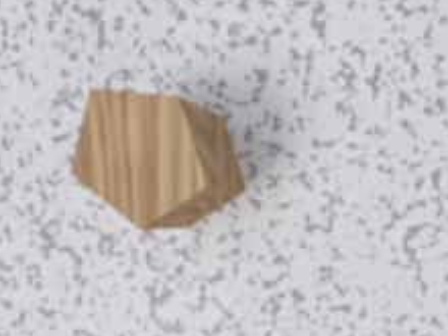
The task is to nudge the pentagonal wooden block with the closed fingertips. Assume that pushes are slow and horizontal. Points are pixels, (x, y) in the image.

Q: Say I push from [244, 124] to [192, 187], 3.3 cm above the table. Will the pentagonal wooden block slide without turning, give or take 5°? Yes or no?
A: No
